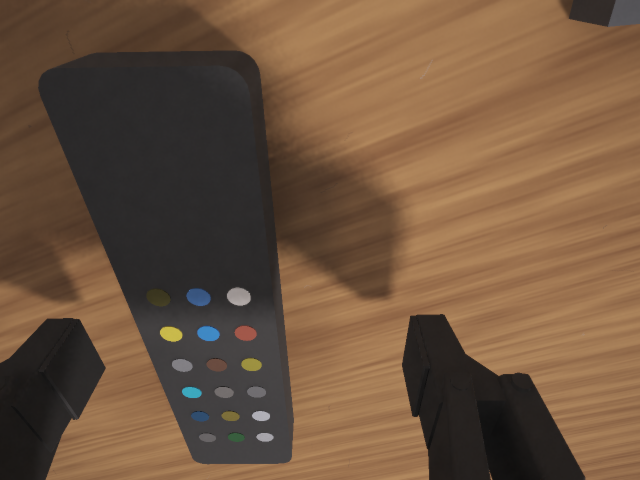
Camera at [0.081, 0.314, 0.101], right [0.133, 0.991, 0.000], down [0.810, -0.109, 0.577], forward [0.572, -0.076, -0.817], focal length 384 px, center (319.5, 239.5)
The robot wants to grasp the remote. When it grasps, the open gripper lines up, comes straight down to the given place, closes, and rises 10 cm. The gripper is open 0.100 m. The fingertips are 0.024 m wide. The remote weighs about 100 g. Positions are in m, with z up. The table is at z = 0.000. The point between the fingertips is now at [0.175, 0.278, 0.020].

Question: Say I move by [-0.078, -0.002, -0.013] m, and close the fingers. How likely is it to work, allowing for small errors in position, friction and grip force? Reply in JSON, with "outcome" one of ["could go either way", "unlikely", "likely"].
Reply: {"outcome": "likely"}
